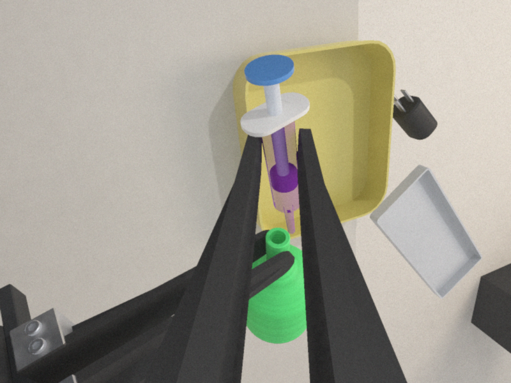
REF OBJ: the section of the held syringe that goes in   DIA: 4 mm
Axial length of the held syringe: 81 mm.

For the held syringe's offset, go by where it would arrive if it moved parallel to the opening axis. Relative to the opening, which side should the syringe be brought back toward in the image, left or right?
Left
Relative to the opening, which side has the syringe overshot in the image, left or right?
Right
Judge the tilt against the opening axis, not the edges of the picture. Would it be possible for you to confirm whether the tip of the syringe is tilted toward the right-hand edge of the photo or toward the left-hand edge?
It is tilted toward the right-hand edge.
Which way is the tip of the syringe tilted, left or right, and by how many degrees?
Right, 6.7 degrees
